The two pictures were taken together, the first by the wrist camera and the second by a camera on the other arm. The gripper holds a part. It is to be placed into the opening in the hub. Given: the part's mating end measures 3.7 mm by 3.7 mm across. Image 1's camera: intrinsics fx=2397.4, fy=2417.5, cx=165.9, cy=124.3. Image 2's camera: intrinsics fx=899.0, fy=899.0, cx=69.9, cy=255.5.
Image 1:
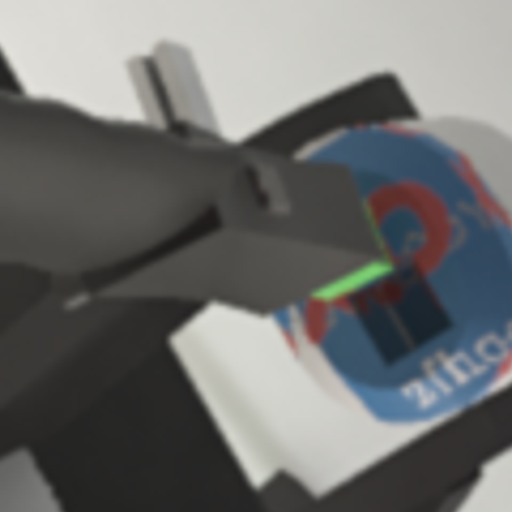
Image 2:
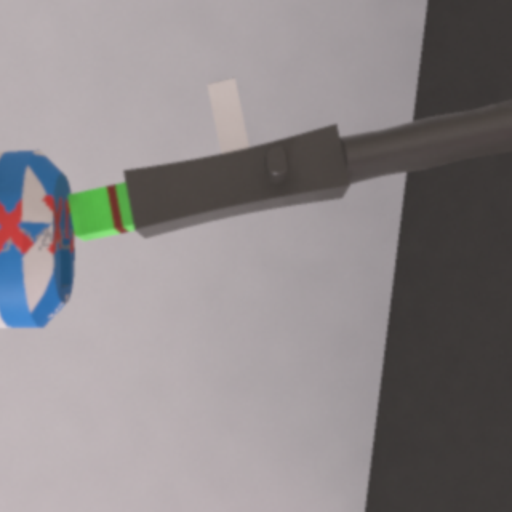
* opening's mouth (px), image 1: (399, 310)
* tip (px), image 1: (349, 249)
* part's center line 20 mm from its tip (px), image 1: (164, 213)
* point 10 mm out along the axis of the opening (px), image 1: (332, 335)
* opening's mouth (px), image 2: (65, 262)
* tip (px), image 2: (75, 218)
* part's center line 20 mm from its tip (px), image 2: (307, 169)
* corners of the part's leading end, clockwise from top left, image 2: (67, 194), (76, 200), (83, 241), (75, 236)
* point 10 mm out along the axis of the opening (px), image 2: (180, 261)
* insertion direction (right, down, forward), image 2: [-0.98, 0.02, 0.21]
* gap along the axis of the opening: 1.0 mm
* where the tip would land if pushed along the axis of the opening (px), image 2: (64, 218)
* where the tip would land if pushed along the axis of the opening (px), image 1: (355, 248)
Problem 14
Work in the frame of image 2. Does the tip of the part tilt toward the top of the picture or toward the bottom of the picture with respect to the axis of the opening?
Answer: down
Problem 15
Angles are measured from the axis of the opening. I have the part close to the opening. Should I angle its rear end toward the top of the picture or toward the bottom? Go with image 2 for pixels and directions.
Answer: Bottom
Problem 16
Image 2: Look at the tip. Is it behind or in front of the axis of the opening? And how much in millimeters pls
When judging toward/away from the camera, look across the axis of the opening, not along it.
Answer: in front, 0.3 mm
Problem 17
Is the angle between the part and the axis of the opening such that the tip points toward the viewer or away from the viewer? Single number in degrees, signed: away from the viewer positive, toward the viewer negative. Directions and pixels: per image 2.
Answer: -1.4
